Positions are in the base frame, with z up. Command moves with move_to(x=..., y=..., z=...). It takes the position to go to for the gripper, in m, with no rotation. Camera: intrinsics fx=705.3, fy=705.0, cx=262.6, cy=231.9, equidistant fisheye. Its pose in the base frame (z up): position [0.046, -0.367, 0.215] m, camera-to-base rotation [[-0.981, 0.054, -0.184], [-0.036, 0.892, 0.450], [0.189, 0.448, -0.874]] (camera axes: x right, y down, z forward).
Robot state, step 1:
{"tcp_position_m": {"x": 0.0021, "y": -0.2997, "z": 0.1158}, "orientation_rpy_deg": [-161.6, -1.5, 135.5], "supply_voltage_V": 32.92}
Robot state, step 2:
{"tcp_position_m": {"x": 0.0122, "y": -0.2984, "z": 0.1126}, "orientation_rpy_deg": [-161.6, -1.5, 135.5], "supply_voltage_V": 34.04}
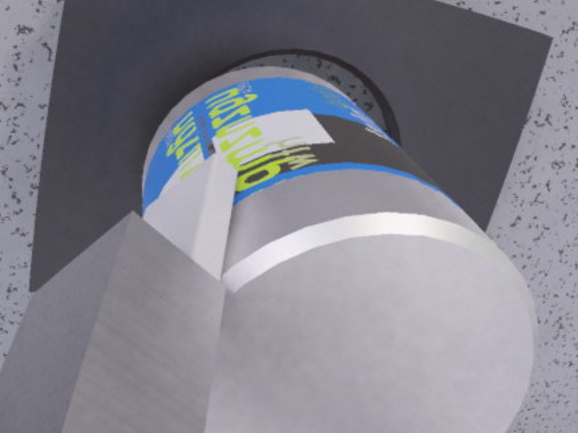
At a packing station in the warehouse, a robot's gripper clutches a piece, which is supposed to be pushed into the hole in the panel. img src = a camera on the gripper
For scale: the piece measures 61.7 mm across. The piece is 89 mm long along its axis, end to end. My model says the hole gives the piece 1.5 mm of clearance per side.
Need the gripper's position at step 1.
{"x": 0.0021, "y": -0.2997, "z": 0.1158}

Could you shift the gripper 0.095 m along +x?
move_to(x=0.1072, y=-0.2984, z=0.1126)
